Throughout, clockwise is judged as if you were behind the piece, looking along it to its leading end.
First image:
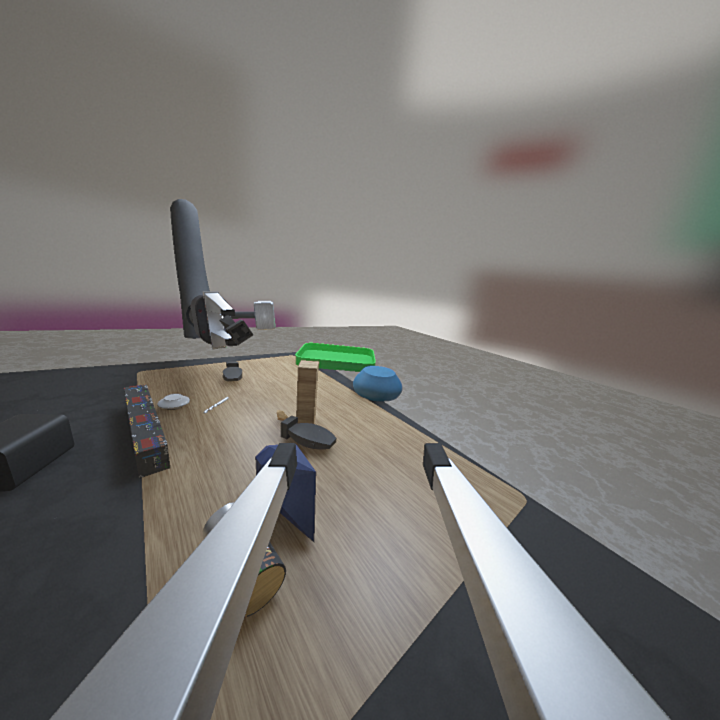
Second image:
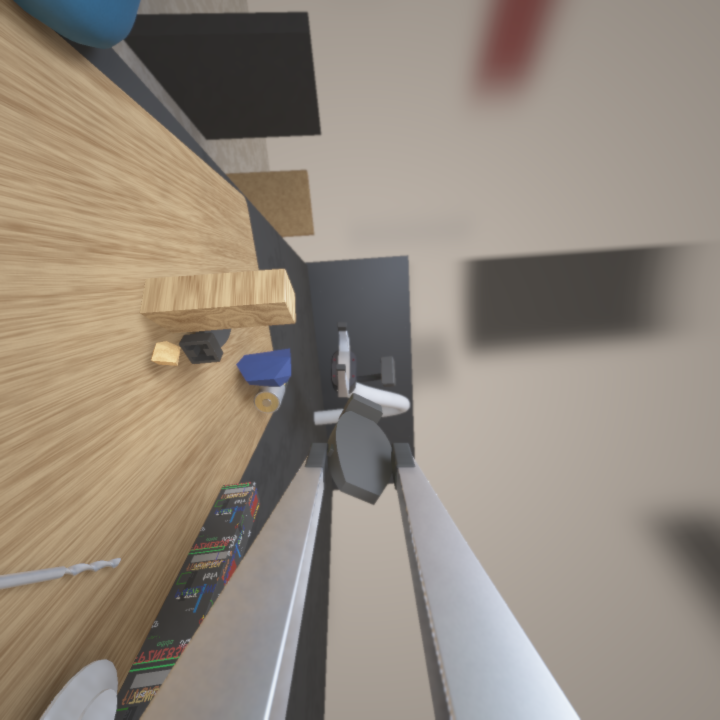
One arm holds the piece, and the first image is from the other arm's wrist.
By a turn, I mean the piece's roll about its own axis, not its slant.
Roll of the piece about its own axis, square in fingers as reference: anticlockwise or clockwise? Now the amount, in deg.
clockwise, 27 degrees
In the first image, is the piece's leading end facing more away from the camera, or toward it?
toward
